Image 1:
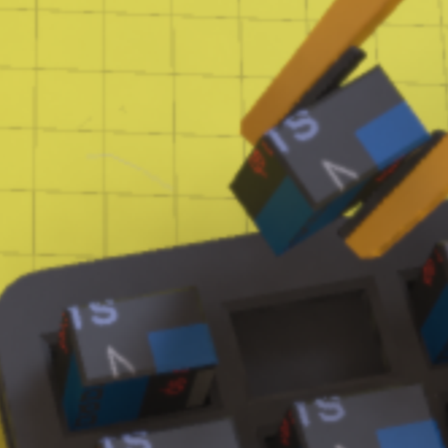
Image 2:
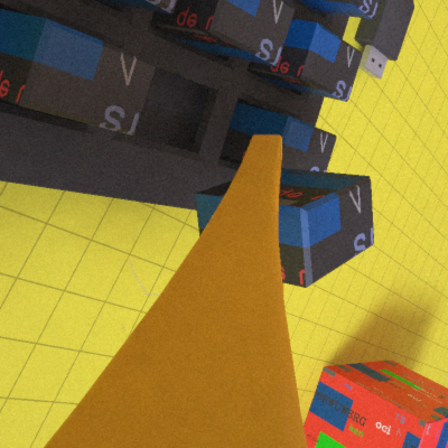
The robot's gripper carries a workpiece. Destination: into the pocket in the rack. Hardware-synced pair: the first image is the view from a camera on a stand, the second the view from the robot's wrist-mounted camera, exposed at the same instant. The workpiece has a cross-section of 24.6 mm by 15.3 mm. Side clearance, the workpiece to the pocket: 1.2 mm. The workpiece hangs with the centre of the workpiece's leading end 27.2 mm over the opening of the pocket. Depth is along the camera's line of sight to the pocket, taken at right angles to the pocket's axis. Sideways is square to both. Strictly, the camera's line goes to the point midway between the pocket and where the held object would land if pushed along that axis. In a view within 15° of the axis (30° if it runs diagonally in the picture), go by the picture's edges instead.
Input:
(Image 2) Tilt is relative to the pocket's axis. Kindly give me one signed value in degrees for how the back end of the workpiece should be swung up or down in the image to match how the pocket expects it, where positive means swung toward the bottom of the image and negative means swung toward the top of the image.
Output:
+10°

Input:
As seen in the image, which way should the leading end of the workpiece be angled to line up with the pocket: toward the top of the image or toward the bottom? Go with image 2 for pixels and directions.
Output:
top

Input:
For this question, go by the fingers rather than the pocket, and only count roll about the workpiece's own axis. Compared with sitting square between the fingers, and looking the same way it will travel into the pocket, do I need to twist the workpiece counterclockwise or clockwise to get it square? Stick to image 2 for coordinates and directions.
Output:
counterclockwise

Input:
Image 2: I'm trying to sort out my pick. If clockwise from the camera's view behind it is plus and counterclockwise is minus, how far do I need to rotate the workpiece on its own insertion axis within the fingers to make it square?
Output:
-6°

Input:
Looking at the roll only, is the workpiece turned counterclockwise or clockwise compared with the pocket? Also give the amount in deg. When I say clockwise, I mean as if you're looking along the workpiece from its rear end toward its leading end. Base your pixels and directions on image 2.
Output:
counterclockwise, 22°

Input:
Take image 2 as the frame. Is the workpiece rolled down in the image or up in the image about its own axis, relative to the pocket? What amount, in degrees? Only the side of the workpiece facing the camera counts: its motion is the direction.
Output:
down, 22°

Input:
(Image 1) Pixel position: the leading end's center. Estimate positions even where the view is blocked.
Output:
[306, 188]

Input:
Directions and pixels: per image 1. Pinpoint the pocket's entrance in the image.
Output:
[311, 338]

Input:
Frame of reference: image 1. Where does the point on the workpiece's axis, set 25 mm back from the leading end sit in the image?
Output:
[342, 141]

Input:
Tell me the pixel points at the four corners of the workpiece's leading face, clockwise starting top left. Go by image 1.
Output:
[233, 189], [335, 126], [379, 187], [276, 251]

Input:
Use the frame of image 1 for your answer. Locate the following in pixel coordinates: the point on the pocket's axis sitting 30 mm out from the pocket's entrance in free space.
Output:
[343, 268]

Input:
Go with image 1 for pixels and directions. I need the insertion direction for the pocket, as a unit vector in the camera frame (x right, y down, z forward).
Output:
[-0.05, 0.40, 0.92]

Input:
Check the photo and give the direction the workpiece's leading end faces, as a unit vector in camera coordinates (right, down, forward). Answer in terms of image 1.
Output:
[-0.10, 0.23, 0.97]

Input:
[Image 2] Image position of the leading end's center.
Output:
[235, 212]

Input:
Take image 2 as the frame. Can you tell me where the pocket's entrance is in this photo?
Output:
[175, 110]

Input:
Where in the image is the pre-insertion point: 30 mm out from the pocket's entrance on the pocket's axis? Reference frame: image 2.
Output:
[265, 137]

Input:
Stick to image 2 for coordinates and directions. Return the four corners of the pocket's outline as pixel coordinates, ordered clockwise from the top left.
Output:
[144, 59], [223, 91], [203, 155], [120, 133]

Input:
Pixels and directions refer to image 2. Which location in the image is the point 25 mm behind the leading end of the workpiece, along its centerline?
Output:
[329, 226]

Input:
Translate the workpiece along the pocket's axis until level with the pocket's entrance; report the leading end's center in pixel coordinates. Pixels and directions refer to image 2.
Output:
[158, 180]

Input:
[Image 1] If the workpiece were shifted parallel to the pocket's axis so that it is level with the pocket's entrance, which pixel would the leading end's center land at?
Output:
[280, 256]
